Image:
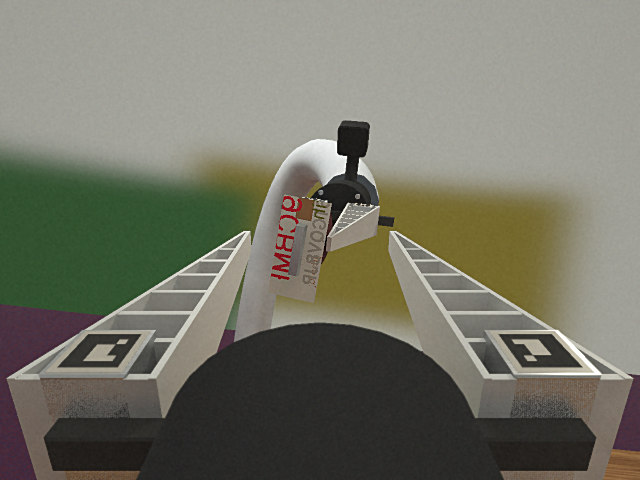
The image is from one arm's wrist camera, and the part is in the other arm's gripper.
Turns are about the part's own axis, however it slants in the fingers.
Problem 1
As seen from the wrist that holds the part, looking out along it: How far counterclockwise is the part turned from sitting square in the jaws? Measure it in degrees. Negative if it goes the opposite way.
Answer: 4
